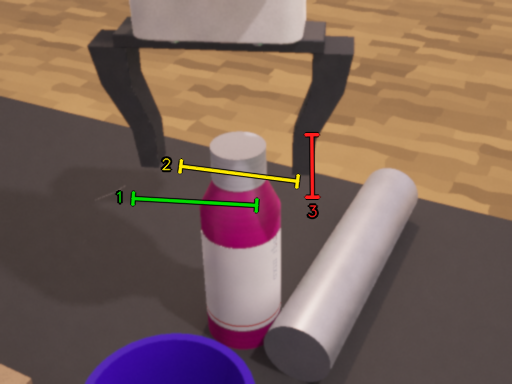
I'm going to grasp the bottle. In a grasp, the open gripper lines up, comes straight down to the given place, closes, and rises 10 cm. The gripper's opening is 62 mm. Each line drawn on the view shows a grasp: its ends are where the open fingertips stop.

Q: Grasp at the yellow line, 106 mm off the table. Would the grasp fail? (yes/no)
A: no

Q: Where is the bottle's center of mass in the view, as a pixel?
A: (241, 252)
